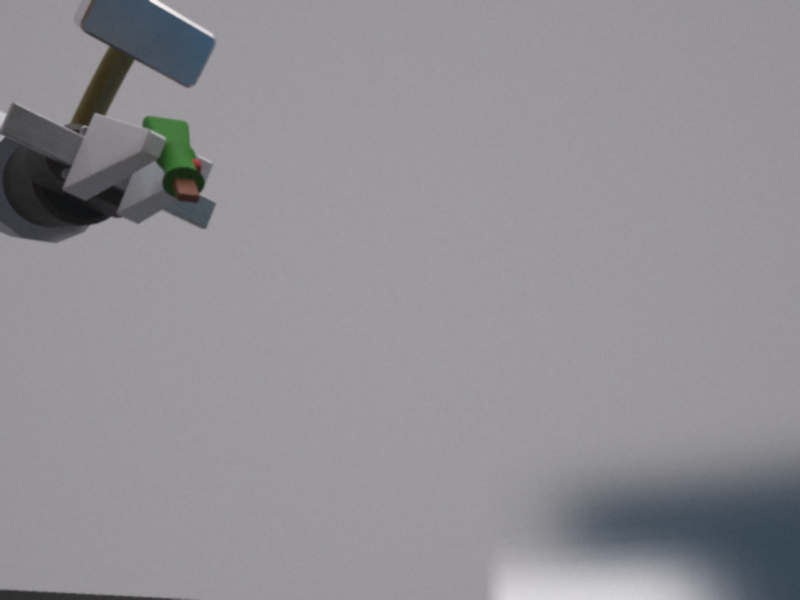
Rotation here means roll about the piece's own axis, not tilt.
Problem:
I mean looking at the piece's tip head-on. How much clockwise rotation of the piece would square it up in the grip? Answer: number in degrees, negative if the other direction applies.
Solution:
21
